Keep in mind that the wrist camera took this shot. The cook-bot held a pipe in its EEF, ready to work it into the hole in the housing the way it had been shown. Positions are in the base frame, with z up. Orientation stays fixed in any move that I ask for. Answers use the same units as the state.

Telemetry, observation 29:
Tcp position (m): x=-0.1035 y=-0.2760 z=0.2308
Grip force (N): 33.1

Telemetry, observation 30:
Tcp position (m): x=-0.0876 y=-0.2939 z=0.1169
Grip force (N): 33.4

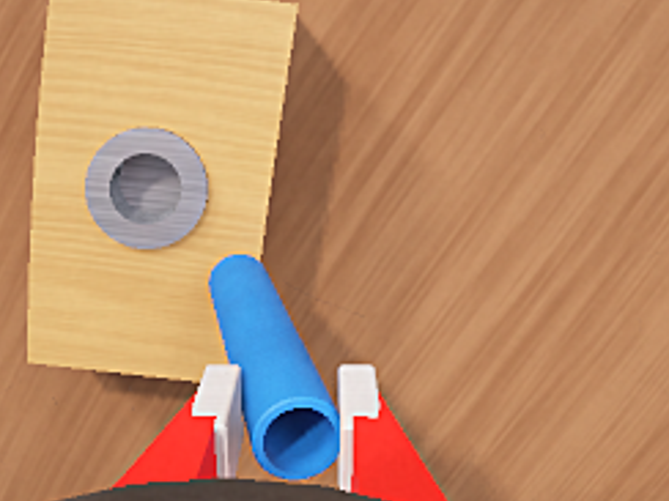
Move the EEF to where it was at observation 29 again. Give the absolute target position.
x=-0.1035 y=-0.2760 z=0.2308
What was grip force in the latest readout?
33.4 N
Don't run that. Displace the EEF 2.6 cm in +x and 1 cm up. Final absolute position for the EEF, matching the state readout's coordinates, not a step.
x=-0.0616 y=-0.2939 z=0.1269
